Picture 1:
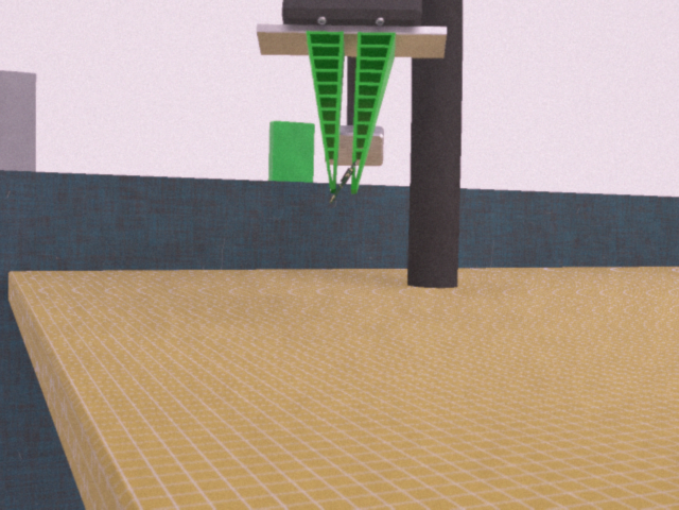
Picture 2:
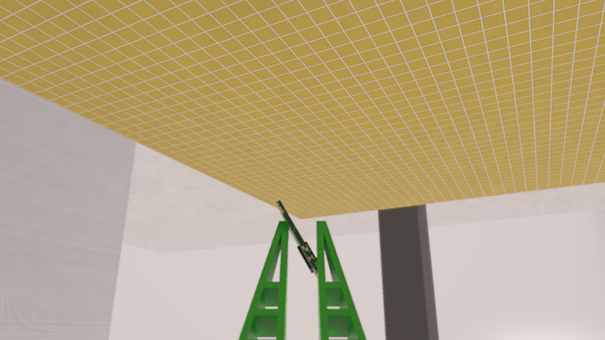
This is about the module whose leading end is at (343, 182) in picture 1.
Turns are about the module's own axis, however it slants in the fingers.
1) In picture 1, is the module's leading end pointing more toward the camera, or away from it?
Toward
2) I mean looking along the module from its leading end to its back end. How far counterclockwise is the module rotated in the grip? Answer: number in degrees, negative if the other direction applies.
-30
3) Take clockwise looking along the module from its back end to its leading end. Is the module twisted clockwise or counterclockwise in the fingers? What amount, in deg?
Counterclockwise, 30 degrees
